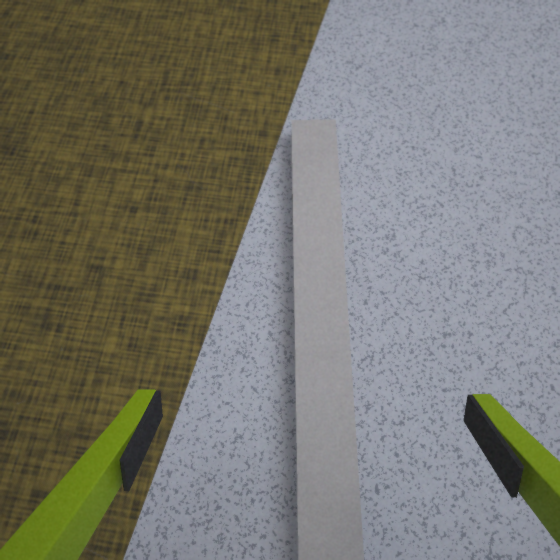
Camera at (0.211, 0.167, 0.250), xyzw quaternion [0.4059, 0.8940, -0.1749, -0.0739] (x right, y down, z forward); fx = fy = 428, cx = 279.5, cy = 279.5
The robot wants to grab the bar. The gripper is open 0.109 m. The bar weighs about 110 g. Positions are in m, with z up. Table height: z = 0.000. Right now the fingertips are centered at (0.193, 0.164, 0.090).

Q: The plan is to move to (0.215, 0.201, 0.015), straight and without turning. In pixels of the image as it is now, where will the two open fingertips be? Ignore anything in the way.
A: (221, 506) and (446, 510)

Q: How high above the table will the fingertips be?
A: 0.015 m

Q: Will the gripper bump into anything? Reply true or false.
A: false

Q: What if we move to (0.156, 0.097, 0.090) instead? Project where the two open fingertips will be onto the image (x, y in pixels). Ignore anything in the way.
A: (118, 227) and (374, 229)

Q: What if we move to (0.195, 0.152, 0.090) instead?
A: (134, 385) and (431, 389)
